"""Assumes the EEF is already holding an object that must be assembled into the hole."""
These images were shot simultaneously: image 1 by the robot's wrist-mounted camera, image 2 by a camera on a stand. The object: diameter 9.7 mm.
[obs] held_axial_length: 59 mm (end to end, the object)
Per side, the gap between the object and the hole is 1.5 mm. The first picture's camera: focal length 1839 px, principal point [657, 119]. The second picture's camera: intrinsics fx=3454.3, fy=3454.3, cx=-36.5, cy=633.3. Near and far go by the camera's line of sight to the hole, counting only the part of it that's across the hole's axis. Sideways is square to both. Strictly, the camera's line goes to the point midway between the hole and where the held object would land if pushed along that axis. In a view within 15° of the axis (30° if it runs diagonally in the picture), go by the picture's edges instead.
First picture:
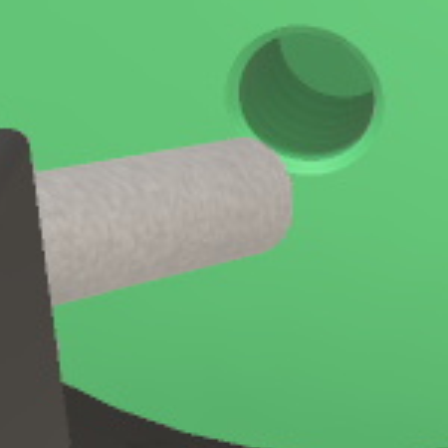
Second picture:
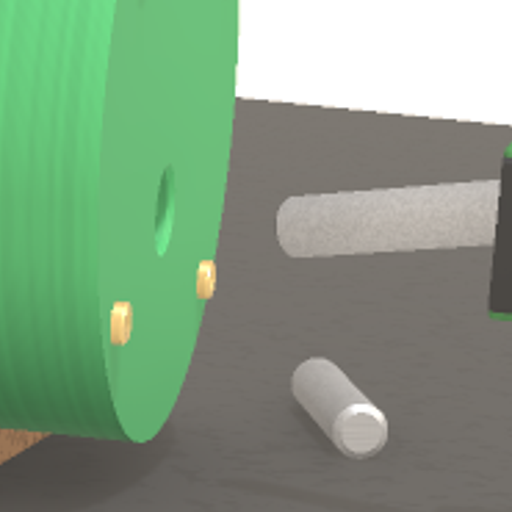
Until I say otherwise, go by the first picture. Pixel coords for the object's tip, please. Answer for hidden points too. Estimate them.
[256, 193]
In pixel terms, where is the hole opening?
[304, 101]
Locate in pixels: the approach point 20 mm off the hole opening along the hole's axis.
[259, 180]
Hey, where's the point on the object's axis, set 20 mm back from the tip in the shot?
[79, 231]
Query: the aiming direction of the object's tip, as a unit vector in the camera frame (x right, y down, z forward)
[0.46, -0.10, 0.88]
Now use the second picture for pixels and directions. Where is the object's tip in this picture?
[288, 227]
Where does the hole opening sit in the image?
[165, 210]
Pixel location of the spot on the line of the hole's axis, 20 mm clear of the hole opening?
[287, 220]
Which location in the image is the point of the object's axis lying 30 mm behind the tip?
[443, 216]
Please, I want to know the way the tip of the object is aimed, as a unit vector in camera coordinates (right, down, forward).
[-0.73, -0.02, 0.69]
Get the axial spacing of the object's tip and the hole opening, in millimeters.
20.4 mm
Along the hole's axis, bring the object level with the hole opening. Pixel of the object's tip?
[164, 216]
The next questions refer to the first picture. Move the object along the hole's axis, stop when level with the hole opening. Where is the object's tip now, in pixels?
[303, 112]
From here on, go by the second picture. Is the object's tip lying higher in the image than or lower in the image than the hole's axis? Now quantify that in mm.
lower, 1.1 mm
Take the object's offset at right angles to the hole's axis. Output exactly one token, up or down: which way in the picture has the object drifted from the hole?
down
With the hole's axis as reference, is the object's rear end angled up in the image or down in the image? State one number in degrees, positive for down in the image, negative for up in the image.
-7
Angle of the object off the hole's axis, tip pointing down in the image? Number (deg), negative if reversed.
7
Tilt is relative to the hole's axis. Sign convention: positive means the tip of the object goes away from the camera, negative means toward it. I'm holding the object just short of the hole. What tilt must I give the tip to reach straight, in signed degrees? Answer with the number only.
-29
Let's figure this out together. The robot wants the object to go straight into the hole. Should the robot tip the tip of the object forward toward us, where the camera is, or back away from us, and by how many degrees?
Forward toward us, 29 degrees.
